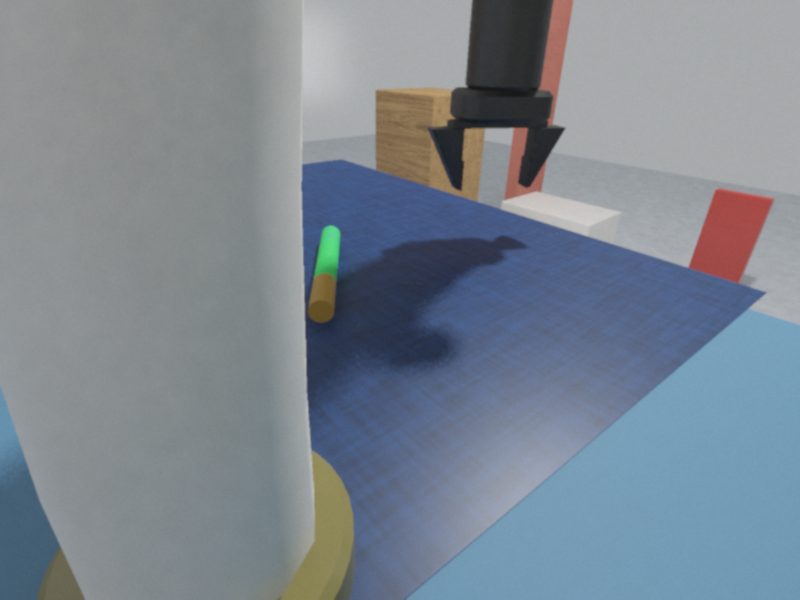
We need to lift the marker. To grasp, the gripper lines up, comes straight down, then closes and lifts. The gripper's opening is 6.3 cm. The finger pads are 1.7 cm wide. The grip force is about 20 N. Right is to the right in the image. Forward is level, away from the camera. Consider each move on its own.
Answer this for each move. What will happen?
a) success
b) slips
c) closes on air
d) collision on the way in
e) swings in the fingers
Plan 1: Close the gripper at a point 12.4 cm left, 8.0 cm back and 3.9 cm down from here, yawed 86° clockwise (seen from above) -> d
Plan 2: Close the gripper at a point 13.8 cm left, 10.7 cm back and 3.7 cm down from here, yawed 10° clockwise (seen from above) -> a
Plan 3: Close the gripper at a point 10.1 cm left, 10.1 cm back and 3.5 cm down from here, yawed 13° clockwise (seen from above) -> d
